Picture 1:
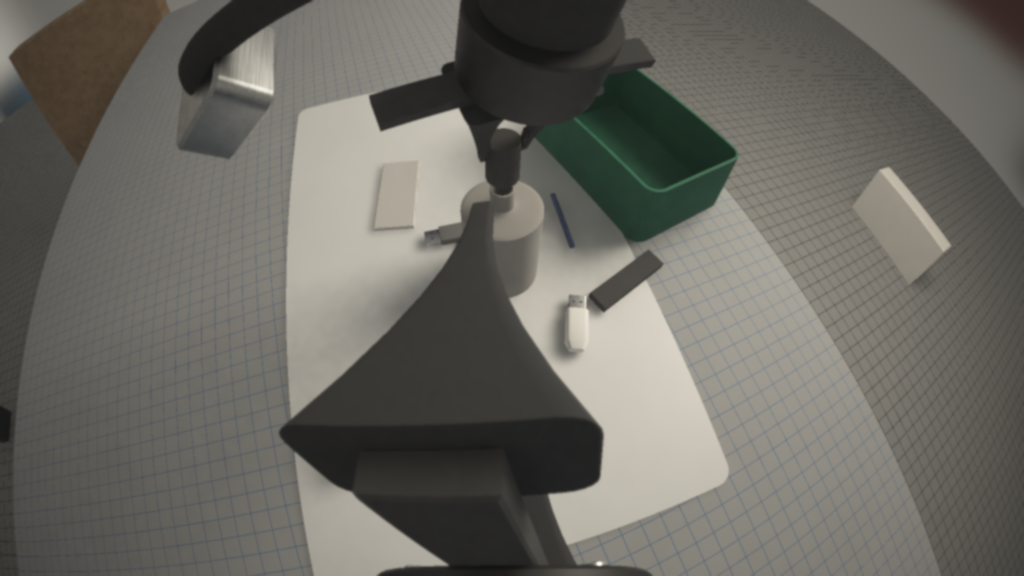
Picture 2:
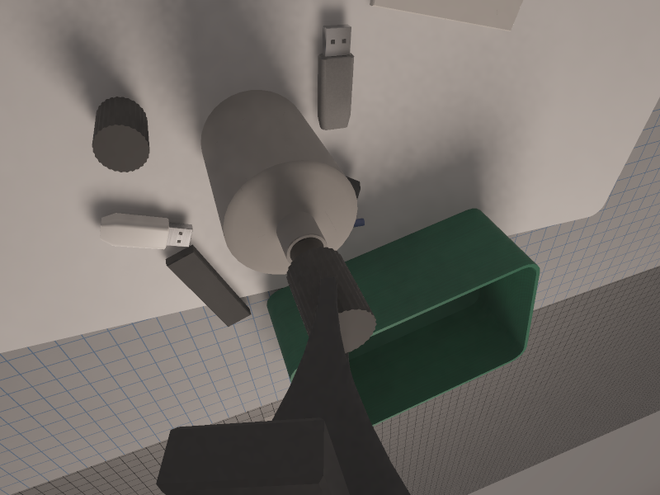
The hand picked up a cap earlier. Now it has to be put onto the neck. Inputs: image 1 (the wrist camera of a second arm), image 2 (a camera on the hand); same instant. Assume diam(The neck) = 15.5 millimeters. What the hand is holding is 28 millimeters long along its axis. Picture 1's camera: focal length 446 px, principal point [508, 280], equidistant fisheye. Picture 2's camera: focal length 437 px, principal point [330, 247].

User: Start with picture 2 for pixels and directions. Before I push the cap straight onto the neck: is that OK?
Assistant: Yes. It's lined up and straight, so push it straight on.
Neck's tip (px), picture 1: [502, 188]
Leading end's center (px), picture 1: [502, 176]
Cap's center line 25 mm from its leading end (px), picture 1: [502, 143]
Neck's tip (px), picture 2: [307, 251]
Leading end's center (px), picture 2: [315, 270]
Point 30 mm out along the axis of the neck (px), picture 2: [335, 312]
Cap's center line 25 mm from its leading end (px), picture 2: [340, 325]
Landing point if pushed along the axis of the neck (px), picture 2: [306, 251]
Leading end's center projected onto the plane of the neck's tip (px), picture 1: [502, 188]

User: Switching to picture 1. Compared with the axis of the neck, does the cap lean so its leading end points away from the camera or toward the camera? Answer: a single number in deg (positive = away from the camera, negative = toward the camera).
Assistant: 0
